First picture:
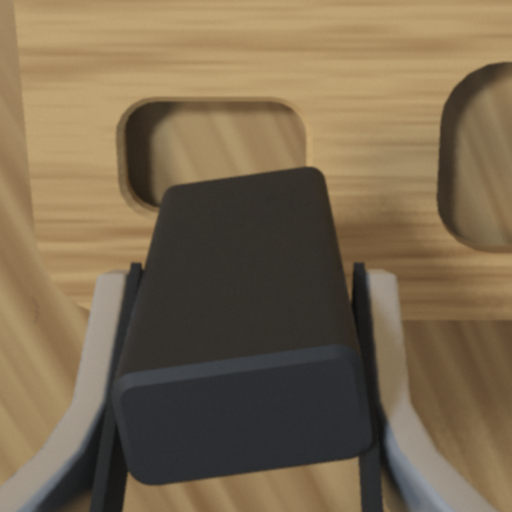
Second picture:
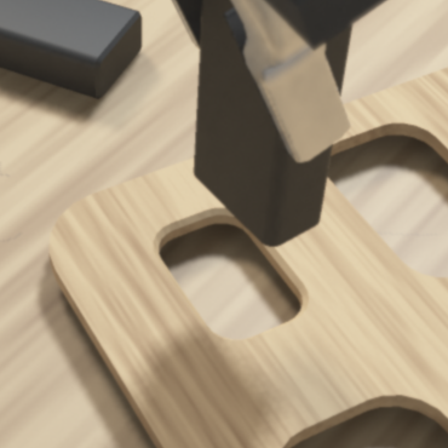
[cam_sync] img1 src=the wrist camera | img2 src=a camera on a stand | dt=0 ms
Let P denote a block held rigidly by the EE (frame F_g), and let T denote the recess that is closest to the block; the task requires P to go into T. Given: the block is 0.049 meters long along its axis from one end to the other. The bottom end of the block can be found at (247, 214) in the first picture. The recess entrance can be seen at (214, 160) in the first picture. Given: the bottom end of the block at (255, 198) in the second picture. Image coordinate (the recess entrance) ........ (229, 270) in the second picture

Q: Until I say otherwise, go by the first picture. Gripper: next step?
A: Roll the block 7.9° clockwise, as seen from its tail end. Shift the block 6 mm left. Then push it straight in.

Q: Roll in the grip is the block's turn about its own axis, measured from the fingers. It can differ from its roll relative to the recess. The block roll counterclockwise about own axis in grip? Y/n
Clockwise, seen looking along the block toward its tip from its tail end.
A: Yes
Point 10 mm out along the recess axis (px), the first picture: (209, 181)
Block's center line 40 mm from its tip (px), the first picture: (244, 366)
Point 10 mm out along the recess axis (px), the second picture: (231, 232)
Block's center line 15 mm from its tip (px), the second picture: (262, 131)
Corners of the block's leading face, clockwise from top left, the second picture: (194, 174), (241, 151), (318, 223), (270, 249)
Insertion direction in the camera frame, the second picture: [0.00, 0.72, 0.70]
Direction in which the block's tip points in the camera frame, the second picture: [-0.01, 0.70, 0.72]
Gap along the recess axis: 24 mm
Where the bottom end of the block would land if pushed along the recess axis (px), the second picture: (247, 293)
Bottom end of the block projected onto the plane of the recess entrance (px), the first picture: (254, 158)

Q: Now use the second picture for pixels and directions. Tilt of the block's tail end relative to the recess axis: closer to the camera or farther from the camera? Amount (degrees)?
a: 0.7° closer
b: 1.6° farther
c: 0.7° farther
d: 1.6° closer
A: d

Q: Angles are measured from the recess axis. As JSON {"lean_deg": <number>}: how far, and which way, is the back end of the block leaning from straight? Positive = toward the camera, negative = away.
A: {"lean_deg": 1.6}
